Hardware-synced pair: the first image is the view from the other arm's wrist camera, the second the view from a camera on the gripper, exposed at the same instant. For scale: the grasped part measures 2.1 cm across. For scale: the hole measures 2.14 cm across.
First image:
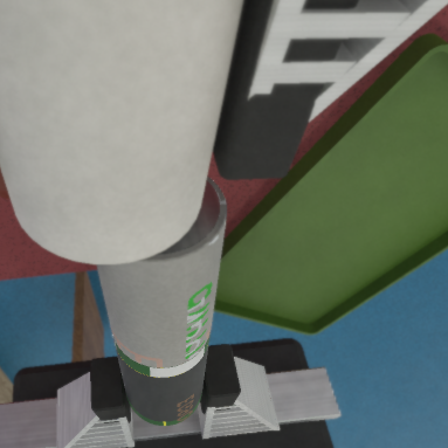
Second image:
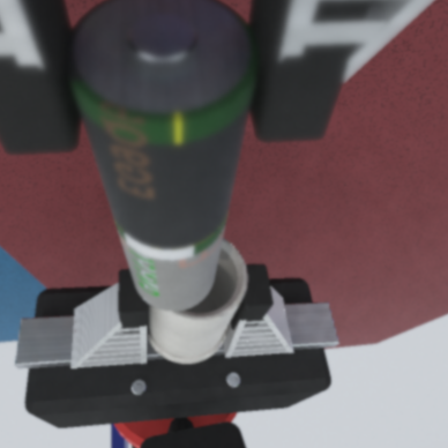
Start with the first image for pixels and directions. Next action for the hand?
Tilt the grasped part's tail end 5° to the left and 3° further from the camera, pivoting on its tip. Move the grasped part 6.9 mm to the left. Then push it straight in.
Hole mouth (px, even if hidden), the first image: x=108, y=189
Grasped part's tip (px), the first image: x=155, y=204
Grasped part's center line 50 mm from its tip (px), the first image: x=162, y=354
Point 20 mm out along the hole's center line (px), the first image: x=112, y=267
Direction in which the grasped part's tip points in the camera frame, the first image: [-0.05, -0.65, -0.76]
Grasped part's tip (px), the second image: x=174, y=271
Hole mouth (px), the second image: x=199, y=272
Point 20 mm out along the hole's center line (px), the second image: x=208, y=236
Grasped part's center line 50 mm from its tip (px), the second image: x=168, y=155
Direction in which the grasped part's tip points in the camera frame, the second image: [-0.04, 0.47, 0.88]
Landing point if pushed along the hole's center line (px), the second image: x=173, y=276
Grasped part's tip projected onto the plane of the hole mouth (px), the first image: x=156, y=190
